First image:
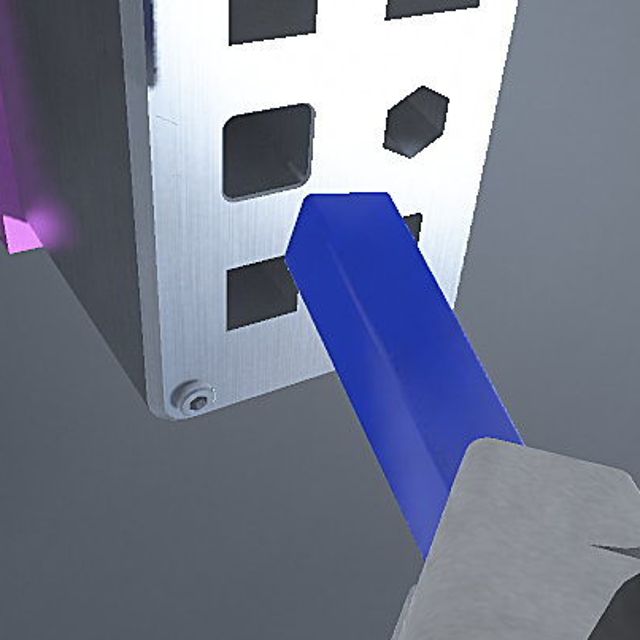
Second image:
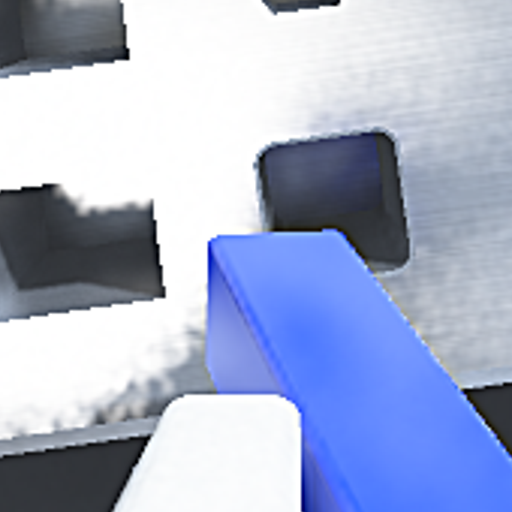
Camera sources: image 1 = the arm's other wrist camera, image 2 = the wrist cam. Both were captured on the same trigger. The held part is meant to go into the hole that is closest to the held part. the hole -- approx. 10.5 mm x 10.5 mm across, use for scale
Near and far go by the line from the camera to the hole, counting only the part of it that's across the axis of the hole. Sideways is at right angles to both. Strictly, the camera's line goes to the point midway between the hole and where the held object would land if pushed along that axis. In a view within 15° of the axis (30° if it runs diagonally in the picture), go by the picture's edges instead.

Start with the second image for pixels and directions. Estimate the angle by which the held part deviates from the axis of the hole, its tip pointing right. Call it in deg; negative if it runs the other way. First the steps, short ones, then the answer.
Tip at [275, 301]
30 mm back along its center line: [368, 466]
If it were straight, that would be at [277, 397]
The difference has a component of 91.3 px right
At about 19.52 px/mm, that's 91.3 / 19.52 = 4.7 mm
Its tail end leans asin(4.7 / 30) = 9° that way, so its tip points left
Answer: -9
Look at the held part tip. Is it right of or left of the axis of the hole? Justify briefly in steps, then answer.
Tip at [275, 301], hole at [334, 208]
Gap along the axis ≈ 19.5 mm
Pushed straight in, it lands at [275, 259]
Its miss has a component of 58.9 px left
Scale that way ≈ 13.32 px/mm
Offset = 58.9 / 13.32 = 4.4 mm
Answer: left
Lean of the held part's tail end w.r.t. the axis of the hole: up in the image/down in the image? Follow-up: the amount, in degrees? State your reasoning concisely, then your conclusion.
Tip at [275, 301]
30 mm back along its center line: [368, 466]
If it were straight, that would be at [277, 397]
The difference has a component of 71.5 px down in the image
At about 19.87 px/mm, that's 71.5 / 19.87 = 3.6 mm
Its tail end leans asin(3.6 / 30) = 7° that way, so its tip points up in the image
Answer: down, 7°
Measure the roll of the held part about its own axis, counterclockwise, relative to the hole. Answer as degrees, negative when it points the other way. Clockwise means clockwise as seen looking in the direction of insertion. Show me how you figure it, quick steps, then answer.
Across its tip, its midline runs from [206, 304] to [344, 299]
Matched to the hole, that would run from [206, 314] to [344, 289]
So it's rolled about 8° clockwise
Answer: -8
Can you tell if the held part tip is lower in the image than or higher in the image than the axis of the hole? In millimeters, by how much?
lower, 3.8 mm
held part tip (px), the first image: [337, 227]
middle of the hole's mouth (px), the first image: [268, 153]
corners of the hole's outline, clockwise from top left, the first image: [224, 119], [314, 103], [308, 183], [224, 202]
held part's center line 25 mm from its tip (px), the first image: [438, 431]
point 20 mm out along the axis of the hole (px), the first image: [362, 262]
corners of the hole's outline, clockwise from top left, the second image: [255, 148], [393, 128], [413, 268], [274, 288]
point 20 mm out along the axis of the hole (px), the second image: [343, 244]
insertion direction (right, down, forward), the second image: [0.00, 0.07, 1.00]
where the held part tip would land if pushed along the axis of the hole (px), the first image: [243, 118]
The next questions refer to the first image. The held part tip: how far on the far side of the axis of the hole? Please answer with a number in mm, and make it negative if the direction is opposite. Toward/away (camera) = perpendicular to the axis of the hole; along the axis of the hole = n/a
-5.8
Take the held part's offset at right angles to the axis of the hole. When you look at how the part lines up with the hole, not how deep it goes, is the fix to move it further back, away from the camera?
Yes
